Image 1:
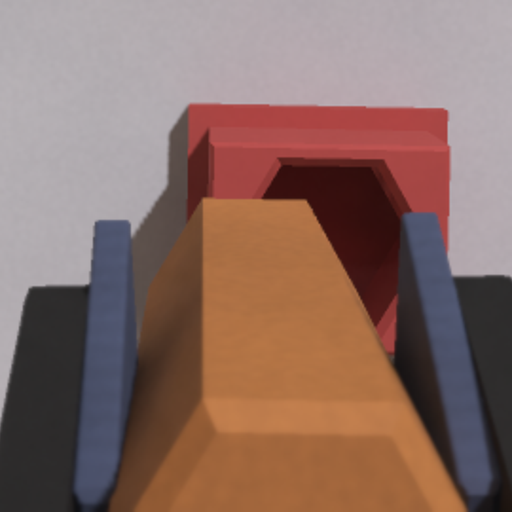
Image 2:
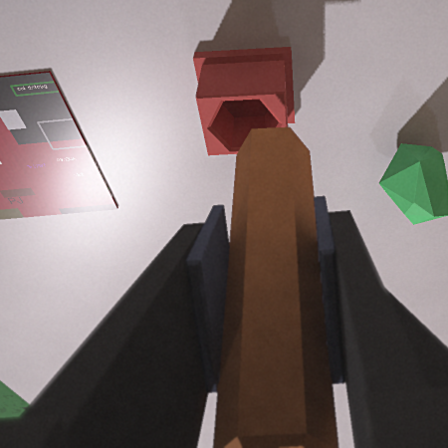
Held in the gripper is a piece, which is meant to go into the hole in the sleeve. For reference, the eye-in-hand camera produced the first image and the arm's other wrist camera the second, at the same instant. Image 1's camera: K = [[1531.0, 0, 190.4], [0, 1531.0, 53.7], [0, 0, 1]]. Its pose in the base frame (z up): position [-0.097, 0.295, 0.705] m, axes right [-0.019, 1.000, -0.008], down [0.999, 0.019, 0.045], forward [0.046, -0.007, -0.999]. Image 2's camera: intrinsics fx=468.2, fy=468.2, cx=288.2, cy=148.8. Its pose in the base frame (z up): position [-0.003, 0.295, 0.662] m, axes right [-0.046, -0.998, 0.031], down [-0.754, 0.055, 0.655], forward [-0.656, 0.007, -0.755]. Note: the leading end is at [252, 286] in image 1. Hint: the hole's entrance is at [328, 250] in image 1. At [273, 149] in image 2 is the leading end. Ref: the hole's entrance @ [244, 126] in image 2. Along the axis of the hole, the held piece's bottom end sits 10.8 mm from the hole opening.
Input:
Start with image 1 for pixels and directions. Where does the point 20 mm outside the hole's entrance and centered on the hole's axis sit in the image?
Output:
[350, 296]
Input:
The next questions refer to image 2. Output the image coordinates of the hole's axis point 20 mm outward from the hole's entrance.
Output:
[240, 183]
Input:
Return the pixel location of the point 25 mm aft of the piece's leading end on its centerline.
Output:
[273, 237]
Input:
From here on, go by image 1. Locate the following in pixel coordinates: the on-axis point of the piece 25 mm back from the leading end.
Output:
[264, 362]
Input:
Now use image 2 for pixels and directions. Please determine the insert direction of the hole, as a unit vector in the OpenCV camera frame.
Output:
[-0.03, -0.66, 0.75]
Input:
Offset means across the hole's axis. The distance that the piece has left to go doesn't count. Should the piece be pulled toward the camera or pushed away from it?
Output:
pushed
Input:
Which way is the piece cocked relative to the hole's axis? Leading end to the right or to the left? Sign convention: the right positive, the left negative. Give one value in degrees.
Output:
0.0
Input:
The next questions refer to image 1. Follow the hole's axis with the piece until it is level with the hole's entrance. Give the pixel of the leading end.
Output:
[248, 261]
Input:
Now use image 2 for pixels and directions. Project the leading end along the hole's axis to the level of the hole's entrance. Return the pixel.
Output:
[272, 120]
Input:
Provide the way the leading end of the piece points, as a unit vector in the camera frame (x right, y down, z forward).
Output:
[-0.03, -0.66, 0.75]
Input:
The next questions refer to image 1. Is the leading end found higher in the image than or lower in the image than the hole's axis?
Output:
Lower
